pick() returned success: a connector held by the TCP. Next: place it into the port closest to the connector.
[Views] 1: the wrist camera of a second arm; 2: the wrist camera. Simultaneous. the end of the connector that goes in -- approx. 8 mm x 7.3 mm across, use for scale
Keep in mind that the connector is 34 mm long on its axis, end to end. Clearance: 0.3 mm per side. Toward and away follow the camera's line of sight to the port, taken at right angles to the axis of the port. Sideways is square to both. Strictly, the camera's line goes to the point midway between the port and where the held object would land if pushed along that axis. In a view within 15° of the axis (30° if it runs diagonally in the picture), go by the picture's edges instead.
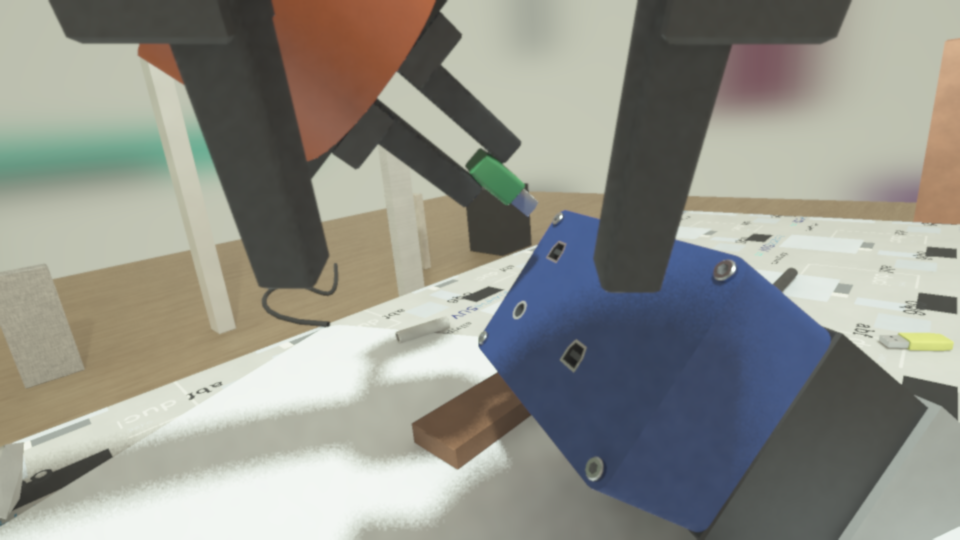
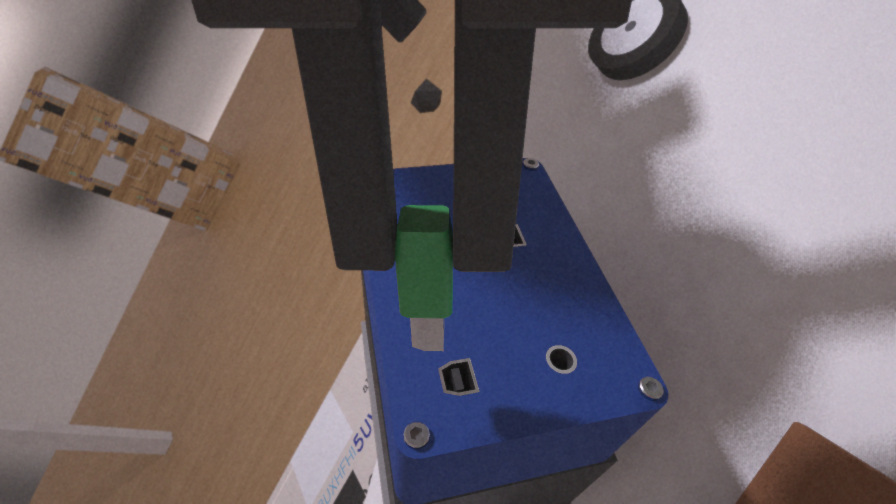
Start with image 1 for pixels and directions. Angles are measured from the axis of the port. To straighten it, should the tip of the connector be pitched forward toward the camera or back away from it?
The tip should be pitched forward toward the camera.
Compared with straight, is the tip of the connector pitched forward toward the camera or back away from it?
The tip is pitched back away from the camera.
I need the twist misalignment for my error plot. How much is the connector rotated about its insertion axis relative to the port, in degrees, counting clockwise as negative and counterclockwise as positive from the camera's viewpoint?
-15°
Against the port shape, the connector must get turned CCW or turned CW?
CCW
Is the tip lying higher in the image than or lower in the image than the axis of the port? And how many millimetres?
Higher, 9.5 mm
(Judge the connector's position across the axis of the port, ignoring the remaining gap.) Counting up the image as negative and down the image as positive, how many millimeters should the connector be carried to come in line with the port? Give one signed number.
+9.5 mm
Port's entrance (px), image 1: [556, 251]
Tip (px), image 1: [530, 206]
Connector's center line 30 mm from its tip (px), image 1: [482, 166]
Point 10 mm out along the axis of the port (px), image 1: [540, 240]
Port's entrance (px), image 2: [457, 377]
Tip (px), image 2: [428, 338]
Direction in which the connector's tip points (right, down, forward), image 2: [0.00, 0.80, 0.60]
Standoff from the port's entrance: 23.1 mm
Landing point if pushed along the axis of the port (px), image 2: [423, 381]
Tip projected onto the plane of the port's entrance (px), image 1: [568, 233]
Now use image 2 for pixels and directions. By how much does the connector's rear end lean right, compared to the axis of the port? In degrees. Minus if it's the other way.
-6
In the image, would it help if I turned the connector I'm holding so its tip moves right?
No
